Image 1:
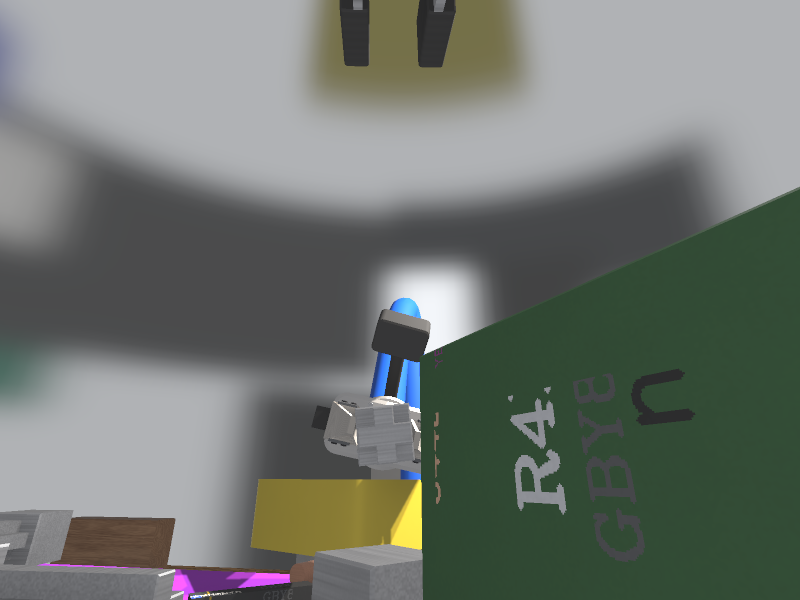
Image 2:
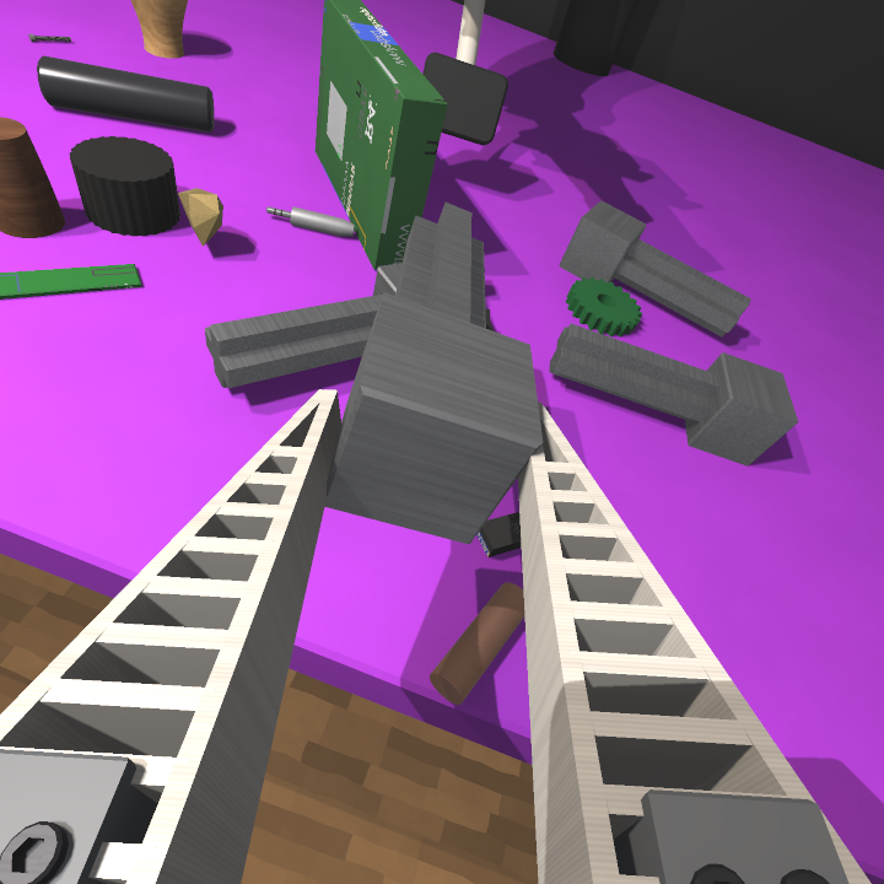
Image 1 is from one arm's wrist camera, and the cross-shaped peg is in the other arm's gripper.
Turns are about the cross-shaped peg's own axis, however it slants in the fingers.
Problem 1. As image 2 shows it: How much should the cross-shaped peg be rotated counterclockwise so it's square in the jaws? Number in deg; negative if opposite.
18
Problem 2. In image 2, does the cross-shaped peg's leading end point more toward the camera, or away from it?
Away
